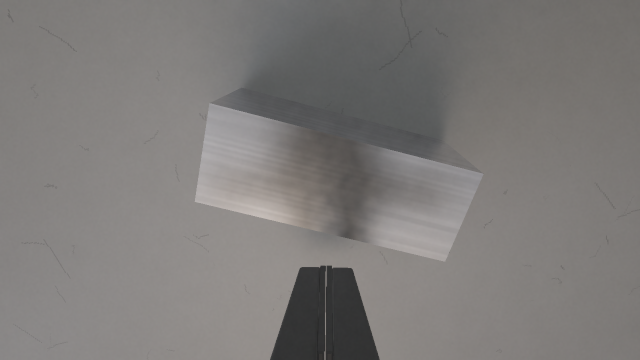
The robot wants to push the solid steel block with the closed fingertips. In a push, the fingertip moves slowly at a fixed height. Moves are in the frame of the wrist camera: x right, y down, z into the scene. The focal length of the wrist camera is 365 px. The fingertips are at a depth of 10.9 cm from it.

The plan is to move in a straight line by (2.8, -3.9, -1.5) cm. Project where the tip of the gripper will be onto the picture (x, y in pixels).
(436, 139)

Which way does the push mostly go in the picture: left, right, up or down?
up

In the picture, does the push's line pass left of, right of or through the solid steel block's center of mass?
Right of it

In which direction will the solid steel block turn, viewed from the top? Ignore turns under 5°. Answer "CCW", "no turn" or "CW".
CCW
